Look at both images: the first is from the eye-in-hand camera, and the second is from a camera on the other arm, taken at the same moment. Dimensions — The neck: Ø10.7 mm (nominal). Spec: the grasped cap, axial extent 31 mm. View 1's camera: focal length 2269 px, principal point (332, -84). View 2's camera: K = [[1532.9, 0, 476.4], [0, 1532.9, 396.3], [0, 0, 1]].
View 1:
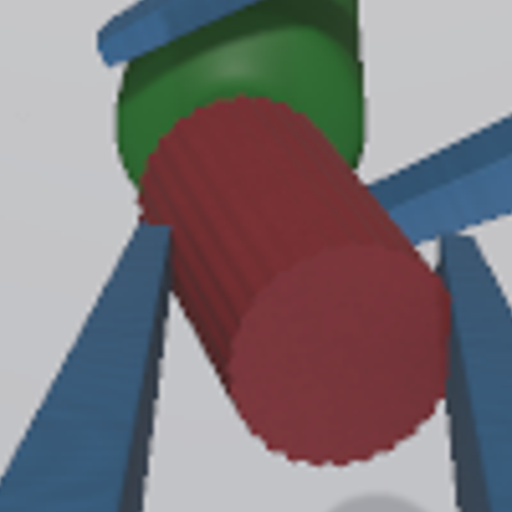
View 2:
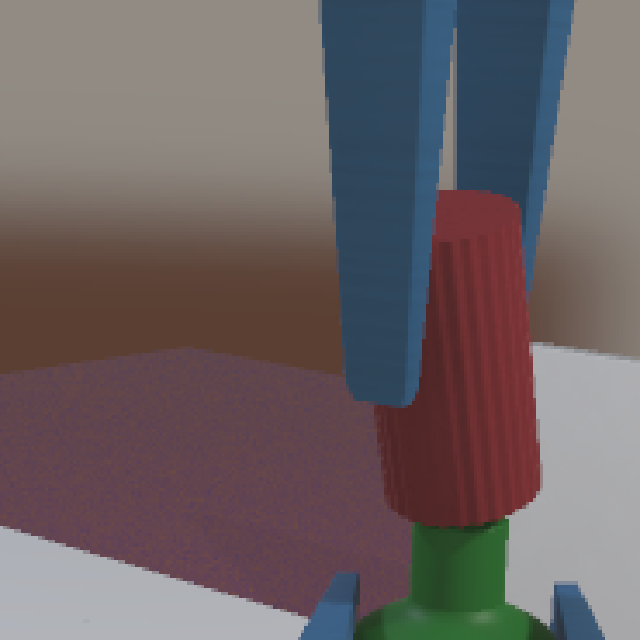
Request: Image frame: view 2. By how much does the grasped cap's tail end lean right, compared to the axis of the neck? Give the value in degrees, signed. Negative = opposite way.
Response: -7.9
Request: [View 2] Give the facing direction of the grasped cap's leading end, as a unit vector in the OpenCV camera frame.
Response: [0.09, 0.90, 0.42]
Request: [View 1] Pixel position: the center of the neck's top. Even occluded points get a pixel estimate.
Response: (235, 181)
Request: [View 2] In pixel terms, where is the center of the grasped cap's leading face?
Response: (463, 487)
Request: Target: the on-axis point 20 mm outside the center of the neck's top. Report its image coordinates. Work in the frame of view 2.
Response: (470, 339)
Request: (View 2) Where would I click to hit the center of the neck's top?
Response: (460, 517)
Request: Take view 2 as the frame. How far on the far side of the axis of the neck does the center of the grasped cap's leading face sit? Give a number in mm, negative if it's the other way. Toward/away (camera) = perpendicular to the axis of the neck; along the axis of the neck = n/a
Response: -0.4
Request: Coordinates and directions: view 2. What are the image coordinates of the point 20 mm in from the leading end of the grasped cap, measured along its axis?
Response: (445, 320)
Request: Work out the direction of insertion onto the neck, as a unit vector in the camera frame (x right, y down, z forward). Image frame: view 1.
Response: [-0.01, -0.24, 0.97]
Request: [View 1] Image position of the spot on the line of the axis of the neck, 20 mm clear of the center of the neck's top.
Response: (227, 273)
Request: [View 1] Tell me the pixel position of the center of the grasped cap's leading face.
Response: (238, 193)
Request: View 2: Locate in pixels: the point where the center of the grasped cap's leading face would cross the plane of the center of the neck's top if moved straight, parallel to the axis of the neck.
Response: (461, 518)
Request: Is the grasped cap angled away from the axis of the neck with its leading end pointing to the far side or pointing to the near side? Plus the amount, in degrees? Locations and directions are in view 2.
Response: 14.0 deg to the far side
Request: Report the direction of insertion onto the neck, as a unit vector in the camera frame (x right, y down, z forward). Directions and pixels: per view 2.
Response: [-0.05, 0.98, 0.19]
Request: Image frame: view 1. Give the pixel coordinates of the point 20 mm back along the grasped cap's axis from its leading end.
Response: (303, 290)
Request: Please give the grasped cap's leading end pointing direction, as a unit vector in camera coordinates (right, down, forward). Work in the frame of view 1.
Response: [-0.28, -0.26, 0.92]
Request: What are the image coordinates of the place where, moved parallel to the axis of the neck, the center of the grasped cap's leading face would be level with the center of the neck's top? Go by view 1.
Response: (239, 178)
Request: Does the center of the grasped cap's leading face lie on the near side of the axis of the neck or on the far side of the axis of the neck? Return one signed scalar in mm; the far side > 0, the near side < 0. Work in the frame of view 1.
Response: -0.3
